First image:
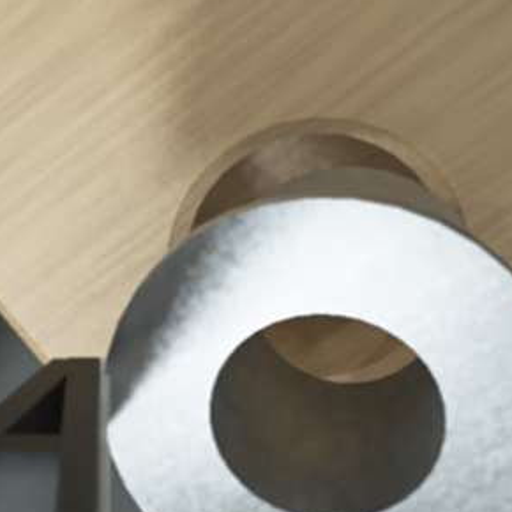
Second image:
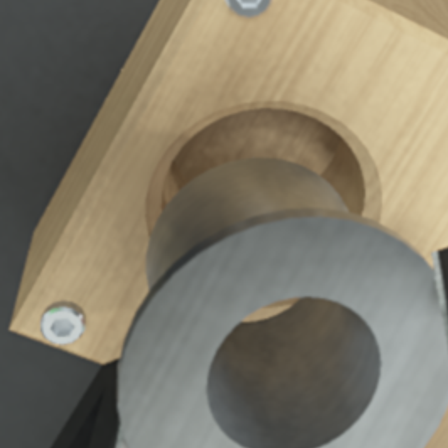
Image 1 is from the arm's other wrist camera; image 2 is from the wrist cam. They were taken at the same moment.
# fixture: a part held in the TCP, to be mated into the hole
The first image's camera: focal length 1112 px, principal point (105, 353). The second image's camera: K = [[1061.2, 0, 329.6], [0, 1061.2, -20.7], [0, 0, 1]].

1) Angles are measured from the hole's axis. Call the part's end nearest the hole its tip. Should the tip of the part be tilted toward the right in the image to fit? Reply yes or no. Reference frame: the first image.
no
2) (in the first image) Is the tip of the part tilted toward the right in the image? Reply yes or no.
yes
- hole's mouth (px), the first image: (315, 266)
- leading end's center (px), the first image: (346, 298)
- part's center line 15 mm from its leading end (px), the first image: (334, 363)
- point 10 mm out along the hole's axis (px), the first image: (321, 299)
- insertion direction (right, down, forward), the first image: [0.12, -0.39, 0.91]
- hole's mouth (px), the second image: (265, 208)
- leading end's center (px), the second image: (252, 255)
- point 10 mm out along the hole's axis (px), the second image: (270, 251)
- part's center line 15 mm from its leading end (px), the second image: (275, 321)
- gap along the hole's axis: 9.3 mm
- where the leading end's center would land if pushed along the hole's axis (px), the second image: (248, 215)
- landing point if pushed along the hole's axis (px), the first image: (339, 267)
